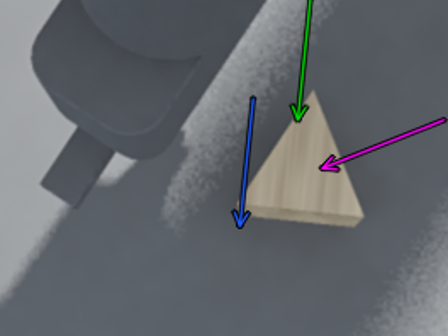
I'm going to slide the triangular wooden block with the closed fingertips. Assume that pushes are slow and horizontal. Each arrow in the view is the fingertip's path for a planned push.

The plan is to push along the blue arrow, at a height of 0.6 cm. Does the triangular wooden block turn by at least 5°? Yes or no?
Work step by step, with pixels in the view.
The push goes from [253, 98] to [239, 226].
In the view, it goes mostly down.
The center of mass is at [302, 177].
The push's line passes left of the center of mass.
Pushing down, left of the center of mass, turns it counterclockwise.
Answer: Yes
